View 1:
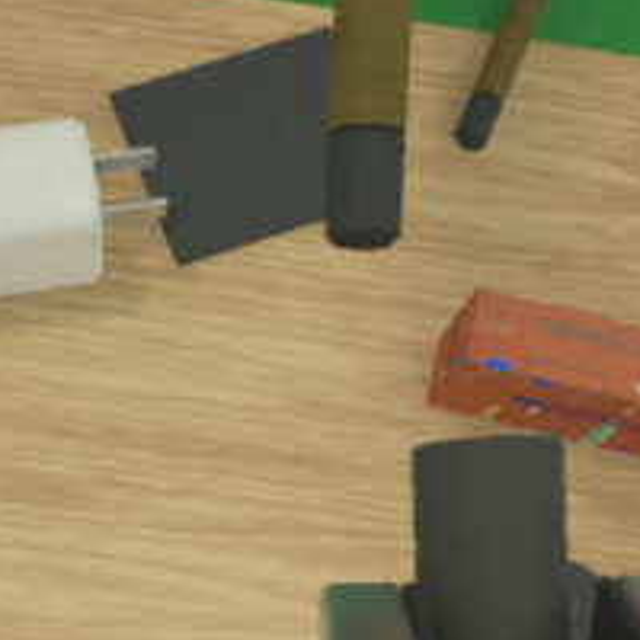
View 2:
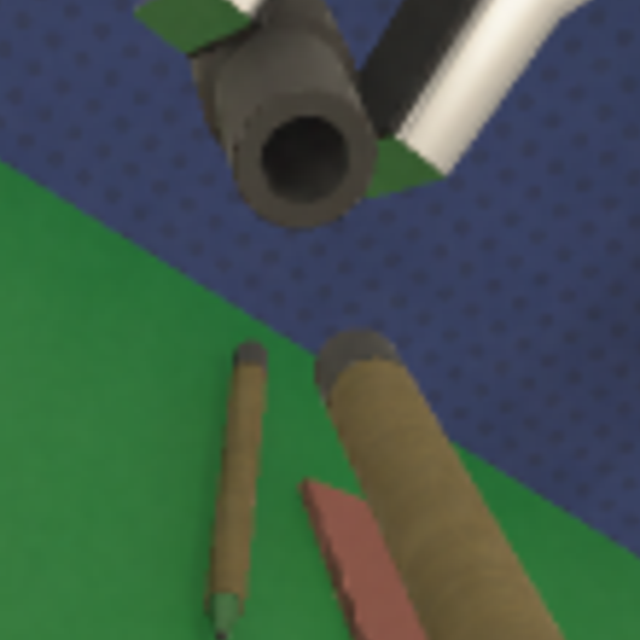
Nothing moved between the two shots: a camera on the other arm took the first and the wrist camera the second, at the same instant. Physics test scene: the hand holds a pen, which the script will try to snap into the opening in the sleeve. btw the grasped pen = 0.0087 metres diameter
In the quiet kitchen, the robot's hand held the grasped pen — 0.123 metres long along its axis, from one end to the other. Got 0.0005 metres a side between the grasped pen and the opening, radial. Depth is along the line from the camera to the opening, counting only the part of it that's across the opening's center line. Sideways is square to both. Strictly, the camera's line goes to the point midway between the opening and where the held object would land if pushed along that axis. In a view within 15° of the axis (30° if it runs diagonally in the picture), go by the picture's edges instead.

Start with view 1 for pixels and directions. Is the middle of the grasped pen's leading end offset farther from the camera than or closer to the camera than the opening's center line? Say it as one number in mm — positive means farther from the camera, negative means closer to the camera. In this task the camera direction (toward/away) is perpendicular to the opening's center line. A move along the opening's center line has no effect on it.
6.8
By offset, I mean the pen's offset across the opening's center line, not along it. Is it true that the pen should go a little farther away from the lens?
No
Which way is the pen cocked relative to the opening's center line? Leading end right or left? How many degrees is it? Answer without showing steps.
5° left
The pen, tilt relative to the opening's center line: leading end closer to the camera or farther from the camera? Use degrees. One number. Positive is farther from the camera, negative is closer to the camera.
4
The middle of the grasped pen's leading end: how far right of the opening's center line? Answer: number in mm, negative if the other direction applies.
-12.7
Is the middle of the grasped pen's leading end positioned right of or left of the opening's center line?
Left
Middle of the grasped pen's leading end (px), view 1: (362, 245)
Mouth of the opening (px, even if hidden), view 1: (486, 444)
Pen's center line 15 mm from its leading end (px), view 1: (368, 109)
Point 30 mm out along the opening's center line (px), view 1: (477, 161)
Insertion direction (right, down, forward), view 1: [0.03, 1.00, 0.00]
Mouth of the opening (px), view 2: (304, 160)
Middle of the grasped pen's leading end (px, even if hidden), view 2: (355, 367)
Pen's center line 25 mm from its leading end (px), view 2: (394, 444)
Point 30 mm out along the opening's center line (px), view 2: (340, 254)
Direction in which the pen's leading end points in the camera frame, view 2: [-0.02, -0.42, 0.91]
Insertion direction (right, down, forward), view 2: [-0.02, -0.52, 0.86]
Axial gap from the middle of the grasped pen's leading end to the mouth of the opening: 24.1 mm
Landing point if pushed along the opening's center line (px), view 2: (326, 284)
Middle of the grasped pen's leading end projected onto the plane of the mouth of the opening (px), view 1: (368, 456)
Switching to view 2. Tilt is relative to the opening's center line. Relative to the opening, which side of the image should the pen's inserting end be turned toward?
Right
